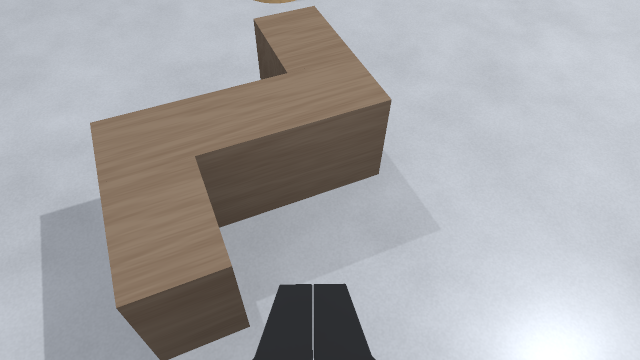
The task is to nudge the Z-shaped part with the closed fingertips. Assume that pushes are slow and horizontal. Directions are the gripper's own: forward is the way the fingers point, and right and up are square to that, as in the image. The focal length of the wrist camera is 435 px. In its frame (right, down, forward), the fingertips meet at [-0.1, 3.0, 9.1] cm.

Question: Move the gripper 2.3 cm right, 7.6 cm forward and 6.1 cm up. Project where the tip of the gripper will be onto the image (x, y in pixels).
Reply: [376, 51]

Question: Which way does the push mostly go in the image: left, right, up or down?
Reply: up

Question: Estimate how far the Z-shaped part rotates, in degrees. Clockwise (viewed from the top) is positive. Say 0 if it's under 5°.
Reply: -25

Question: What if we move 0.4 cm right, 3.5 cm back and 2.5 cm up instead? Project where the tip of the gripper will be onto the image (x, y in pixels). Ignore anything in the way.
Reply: [343, 283]
